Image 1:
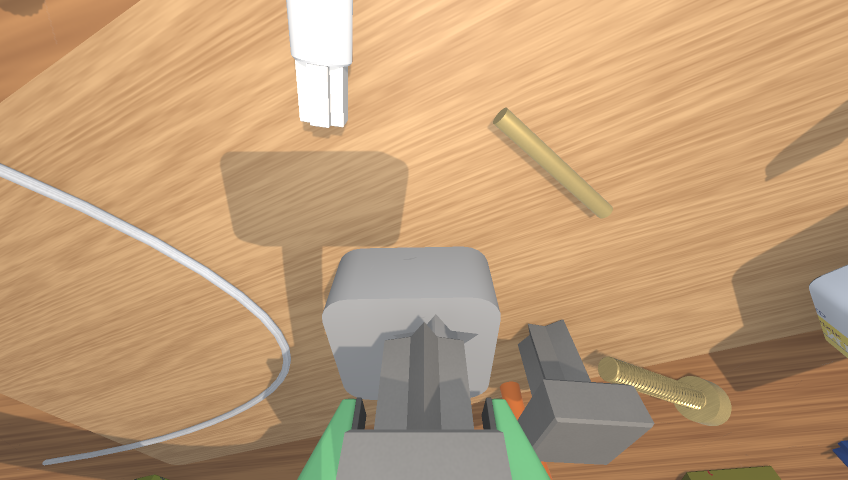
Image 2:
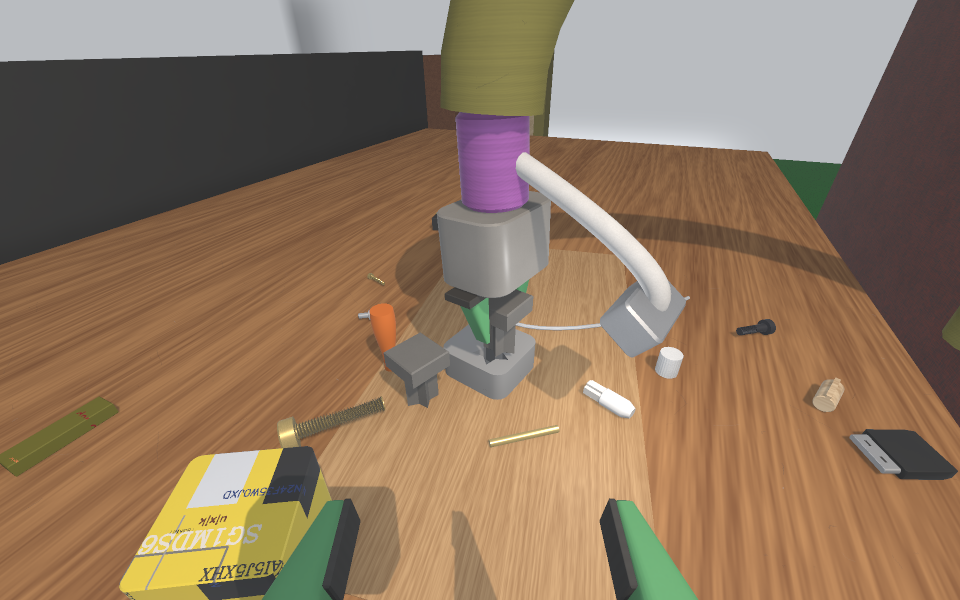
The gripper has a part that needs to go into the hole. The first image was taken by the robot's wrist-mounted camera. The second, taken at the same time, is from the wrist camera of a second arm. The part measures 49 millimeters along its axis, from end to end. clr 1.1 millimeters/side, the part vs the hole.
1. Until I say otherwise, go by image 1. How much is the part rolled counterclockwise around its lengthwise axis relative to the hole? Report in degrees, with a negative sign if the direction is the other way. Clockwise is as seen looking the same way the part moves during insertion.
-1.4
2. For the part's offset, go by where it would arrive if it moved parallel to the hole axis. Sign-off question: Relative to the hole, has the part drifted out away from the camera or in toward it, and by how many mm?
In toward the camera, 5.5 mm
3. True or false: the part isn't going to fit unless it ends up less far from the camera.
False
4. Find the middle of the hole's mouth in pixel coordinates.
(435, 343)
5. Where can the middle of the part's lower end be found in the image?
(424, 346)
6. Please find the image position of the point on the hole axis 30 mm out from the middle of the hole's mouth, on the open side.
(438, 431)
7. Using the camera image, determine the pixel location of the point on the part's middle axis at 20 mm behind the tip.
(424, 405)
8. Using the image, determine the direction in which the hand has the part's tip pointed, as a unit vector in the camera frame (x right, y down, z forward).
[0.00, -0.59, 0.81]
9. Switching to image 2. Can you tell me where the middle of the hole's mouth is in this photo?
(492, 352)
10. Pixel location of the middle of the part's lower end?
(500, 347)
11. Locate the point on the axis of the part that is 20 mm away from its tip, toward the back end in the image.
(500, 327)
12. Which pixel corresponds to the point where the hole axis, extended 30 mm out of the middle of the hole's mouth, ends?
(492, 323)
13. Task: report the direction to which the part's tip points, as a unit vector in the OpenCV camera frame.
[0.01, 0.84, 0.54]
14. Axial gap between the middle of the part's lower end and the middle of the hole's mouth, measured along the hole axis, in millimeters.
5.3 mm
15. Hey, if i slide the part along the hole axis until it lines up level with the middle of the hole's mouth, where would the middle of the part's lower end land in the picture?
(500, 352)
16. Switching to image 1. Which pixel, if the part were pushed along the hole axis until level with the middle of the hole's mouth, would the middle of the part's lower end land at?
(424, 333)
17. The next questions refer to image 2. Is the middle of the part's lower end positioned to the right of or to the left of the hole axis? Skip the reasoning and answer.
Right
